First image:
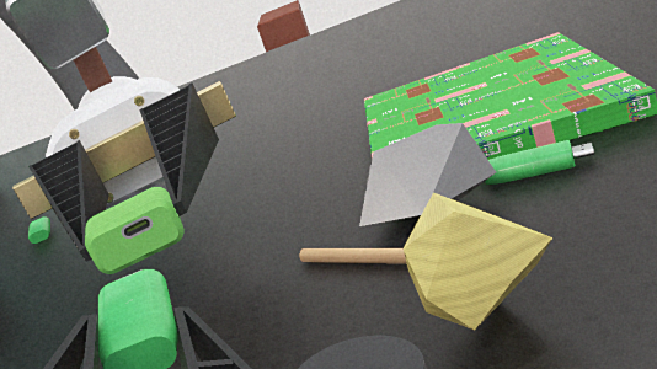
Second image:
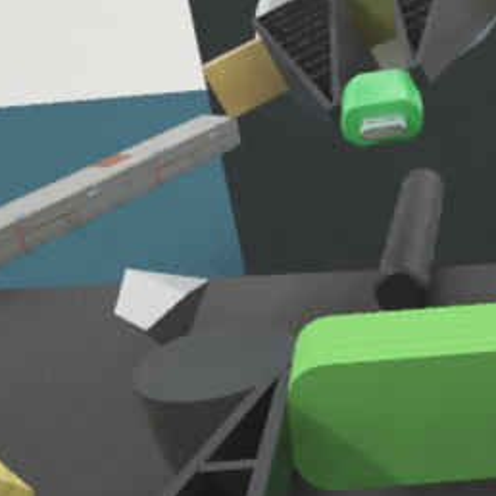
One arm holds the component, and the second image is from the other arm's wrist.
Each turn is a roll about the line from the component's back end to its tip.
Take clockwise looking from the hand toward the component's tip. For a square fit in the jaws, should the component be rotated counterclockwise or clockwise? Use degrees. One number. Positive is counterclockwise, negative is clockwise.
-18
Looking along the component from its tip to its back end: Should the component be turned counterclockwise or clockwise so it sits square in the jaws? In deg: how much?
counterclockwise, 18°
